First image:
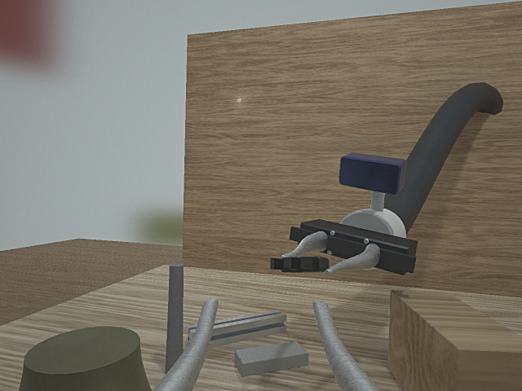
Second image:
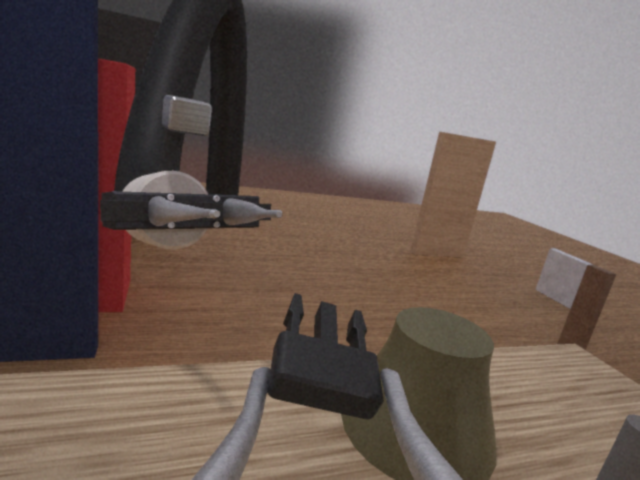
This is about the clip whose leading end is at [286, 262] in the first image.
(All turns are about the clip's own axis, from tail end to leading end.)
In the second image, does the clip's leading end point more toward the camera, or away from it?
Away
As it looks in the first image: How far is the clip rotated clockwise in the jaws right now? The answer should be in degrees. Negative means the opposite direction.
-17
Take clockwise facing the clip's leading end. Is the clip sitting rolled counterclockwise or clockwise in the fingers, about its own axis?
Counterclockwise
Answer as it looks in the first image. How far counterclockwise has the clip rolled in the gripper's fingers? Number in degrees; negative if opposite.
+17
